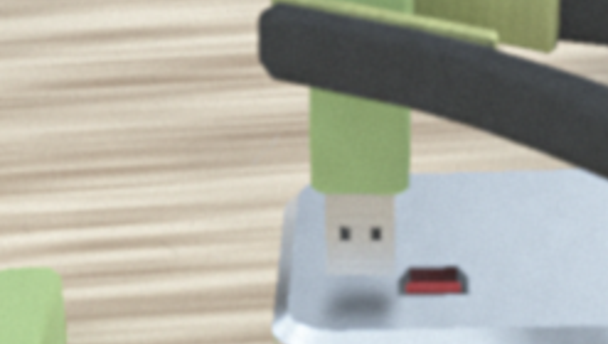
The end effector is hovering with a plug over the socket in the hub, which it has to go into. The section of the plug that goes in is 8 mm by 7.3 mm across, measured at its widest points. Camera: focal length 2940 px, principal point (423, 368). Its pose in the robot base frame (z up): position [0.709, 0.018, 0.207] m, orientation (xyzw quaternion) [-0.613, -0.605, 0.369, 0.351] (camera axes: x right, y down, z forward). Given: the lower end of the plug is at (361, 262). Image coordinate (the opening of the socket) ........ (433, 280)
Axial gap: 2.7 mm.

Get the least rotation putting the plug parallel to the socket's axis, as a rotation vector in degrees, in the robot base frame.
[2, -2, 0]
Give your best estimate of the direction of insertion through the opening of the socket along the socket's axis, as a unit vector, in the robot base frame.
[0.00, 0.00, -1.00]
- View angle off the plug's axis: 62°
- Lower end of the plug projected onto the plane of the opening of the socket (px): (362, 283)
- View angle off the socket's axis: 63°
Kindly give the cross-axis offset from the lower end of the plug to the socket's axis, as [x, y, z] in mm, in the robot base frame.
[-0.1, 8.4, 0.0]
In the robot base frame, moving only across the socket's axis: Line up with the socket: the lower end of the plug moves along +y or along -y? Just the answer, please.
+y
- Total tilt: 3°
